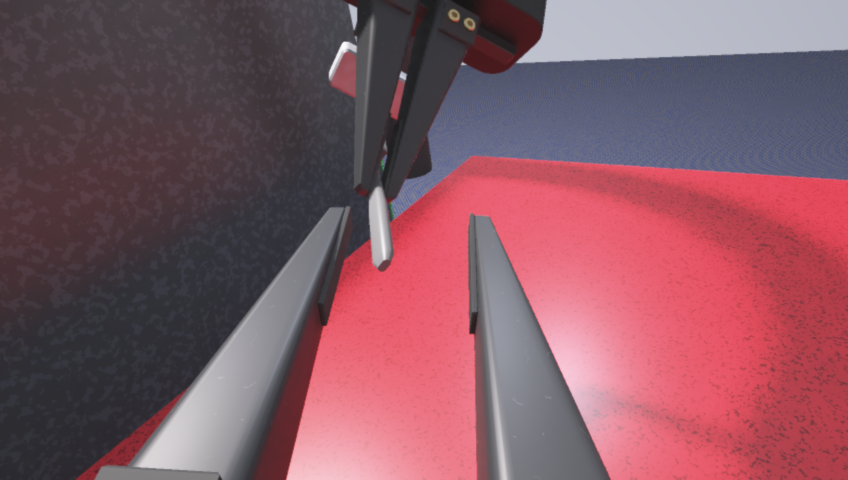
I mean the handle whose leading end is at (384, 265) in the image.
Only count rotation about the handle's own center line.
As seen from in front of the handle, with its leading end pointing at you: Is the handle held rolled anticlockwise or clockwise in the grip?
Clockwise

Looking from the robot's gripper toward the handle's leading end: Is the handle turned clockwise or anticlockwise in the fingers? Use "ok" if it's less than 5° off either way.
Anticlockwise

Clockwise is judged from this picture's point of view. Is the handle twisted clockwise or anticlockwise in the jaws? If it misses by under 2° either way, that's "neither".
Clockwise

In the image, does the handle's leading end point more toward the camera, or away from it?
Toward
